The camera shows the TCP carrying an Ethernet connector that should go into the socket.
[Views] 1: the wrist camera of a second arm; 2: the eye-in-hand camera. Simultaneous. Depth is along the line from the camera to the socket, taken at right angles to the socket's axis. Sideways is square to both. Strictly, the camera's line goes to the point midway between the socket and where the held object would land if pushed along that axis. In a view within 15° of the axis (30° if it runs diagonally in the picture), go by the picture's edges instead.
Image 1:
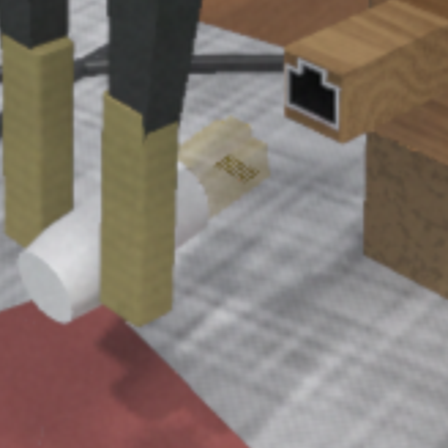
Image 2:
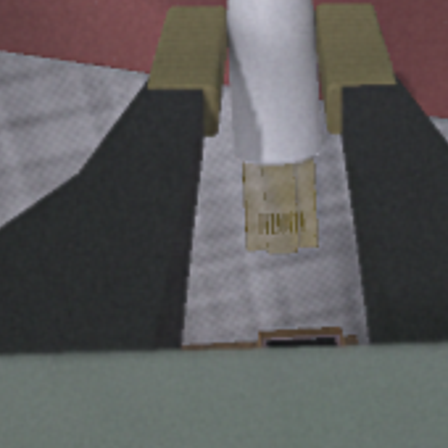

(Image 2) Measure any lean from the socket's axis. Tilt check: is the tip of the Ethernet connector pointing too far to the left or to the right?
right
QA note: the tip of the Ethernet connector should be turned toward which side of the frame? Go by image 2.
Left
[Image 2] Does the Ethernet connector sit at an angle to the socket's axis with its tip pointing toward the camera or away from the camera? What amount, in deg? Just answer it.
toward, 8°
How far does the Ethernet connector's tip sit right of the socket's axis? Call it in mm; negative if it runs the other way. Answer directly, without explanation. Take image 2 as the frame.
-3.0
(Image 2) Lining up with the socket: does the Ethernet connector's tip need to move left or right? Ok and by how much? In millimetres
right, 3.0 mm
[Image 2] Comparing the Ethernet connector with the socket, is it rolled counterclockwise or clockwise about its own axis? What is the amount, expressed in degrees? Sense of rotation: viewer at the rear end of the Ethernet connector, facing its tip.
clockwise, 2°
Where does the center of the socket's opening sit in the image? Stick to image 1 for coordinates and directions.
[311, 96]
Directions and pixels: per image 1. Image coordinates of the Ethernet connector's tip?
[244, 146]
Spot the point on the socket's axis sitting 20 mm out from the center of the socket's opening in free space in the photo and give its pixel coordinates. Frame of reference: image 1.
[229, 136]
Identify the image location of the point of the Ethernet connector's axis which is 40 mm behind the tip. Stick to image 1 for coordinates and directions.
[63, 274]
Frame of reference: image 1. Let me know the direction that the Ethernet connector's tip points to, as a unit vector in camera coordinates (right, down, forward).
[0.66, -0.42, 0.62]
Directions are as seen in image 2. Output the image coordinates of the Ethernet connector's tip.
[282, 242]
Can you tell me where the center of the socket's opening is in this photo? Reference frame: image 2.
[302, 350]
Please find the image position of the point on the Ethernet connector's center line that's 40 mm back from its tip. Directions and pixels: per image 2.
[270, 2]
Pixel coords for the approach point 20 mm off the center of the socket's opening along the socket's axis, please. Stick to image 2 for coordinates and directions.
[300, 241]
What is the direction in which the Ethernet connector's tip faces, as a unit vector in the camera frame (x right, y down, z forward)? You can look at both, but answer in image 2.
[0.05, 0.99, 0.09]
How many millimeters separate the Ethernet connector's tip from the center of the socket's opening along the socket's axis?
19.4 mm
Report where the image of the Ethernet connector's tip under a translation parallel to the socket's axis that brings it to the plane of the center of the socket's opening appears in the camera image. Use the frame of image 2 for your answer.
[284, 347]
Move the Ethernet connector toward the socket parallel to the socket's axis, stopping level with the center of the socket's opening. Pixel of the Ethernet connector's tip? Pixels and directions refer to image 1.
[324, 107]
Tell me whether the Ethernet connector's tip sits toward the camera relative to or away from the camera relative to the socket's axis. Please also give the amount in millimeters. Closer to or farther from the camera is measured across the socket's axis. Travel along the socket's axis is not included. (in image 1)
toward, 1.7 mm
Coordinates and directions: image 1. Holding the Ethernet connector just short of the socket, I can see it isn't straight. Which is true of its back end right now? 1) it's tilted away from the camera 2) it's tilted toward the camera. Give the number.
1
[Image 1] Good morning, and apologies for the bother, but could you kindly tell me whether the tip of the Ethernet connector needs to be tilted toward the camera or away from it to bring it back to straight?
Away
